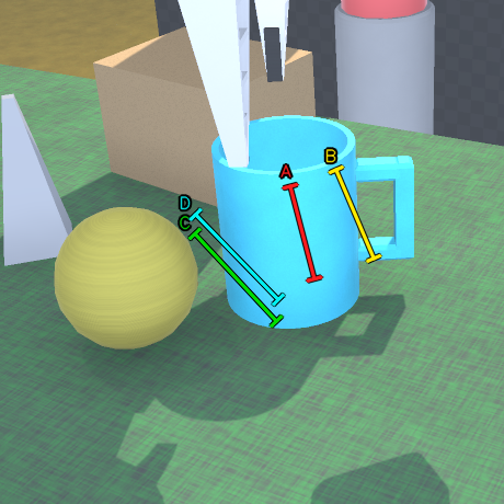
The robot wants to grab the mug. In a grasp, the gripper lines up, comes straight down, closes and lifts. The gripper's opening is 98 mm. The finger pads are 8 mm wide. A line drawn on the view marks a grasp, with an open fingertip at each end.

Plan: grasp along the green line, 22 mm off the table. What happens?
It slips out as the fingers close.
